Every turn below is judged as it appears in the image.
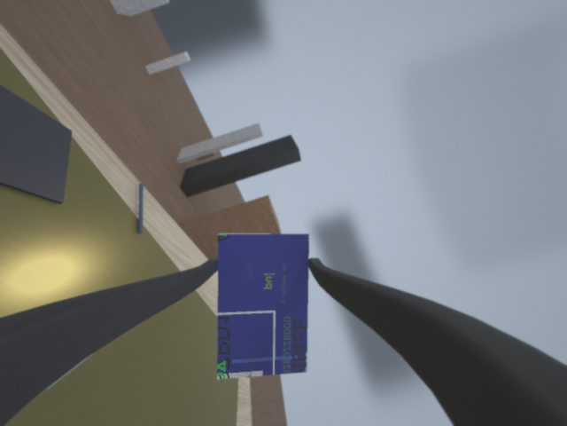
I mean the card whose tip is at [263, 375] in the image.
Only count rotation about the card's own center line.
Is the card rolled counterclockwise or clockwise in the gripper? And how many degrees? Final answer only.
counterclockwise, 6°
